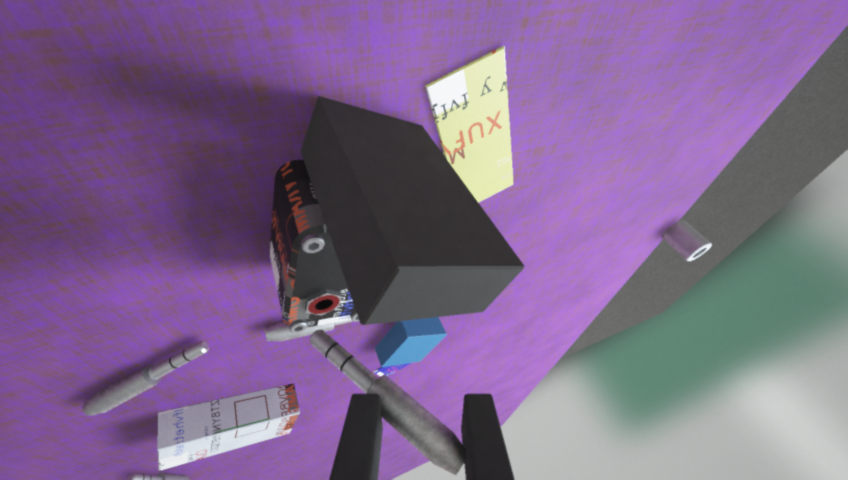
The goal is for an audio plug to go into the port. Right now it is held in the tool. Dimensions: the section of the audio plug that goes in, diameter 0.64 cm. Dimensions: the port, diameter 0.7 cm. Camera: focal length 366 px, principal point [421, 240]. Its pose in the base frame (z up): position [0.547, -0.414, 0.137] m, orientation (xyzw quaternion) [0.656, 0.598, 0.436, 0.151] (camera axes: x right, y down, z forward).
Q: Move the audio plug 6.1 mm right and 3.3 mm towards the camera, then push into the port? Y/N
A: No. Tilt the audio plug's back end 29 deg left, pivoting on its leading end. Then make that move, and slide it straight in.

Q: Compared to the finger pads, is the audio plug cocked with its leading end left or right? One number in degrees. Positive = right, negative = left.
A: -52

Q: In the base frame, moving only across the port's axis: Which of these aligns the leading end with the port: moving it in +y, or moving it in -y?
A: +y

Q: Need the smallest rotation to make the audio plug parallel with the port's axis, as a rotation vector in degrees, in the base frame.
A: [29, 2, 0]

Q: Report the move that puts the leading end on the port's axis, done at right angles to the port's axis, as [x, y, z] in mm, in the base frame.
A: [-3.4, 6.0, 0.0]
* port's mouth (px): [324, 304]
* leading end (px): [314, 335]
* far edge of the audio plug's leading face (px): [315, 337]
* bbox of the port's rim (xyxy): [314, 299, 333, 310]
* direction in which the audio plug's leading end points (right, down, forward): [-0.79, -0.50, 0.37]
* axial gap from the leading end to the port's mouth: 9.2 mm
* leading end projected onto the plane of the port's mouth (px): [309, 314]
